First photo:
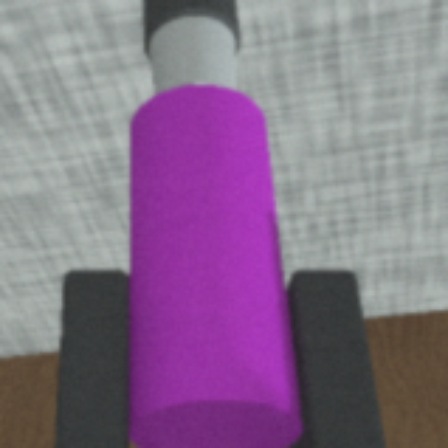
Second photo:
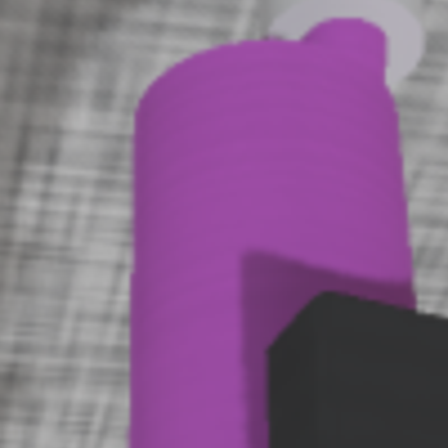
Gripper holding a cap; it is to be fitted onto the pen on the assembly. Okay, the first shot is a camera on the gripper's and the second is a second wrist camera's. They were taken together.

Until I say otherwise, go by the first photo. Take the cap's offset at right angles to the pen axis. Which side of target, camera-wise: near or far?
Near.
